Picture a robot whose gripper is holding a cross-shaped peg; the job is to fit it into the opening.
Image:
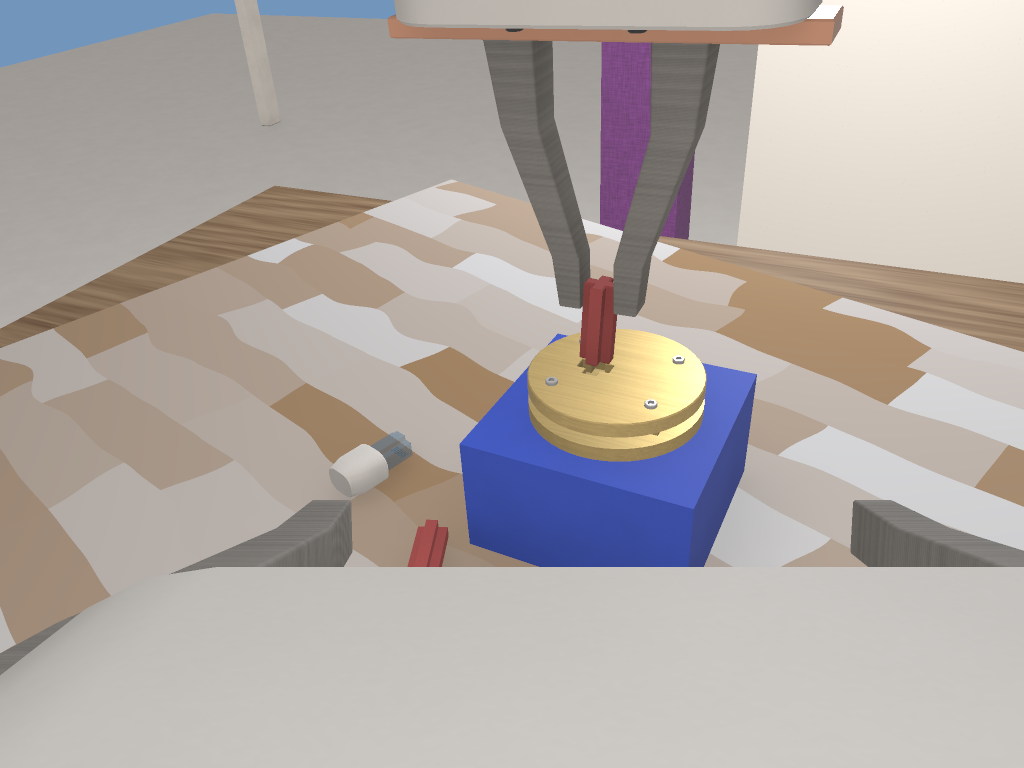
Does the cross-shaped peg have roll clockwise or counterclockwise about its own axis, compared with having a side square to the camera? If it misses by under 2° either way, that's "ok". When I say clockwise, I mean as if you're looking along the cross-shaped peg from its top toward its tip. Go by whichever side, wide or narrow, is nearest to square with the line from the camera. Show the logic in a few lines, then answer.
Across its tip, its midline runs from (582, 355) to (609, 361)
Square to the camera, that would run from (582, 357) to (610, 359)
So it's rolled about 17° clockwise
Answer: Clockwise
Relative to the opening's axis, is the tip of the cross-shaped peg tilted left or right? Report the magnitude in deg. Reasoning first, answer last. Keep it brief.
Tip at (596, 358)
20 mm back along its center line: (600, 307)
If it were straight, that would be at (596, 307)
The difference has a component of 3.5 px right
At about 2.99 px/mm, that's 3.5 / 2.99 = 1.2 mm
Its top leans asin(1.2 / 20) = 3° that way, so its tip points left
Answer: Left, 3°
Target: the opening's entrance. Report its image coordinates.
(595, 365)
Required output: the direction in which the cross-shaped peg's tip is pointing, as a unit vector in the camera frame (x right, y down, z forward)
[-0.01, 0.84, 0.55]
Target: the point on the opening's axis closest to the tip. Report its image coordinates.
(595, 358)
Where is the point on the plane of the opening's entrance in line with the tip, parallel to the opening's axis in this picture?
(596, 365)
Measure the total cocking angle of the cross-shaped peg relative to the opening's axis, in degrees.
3°
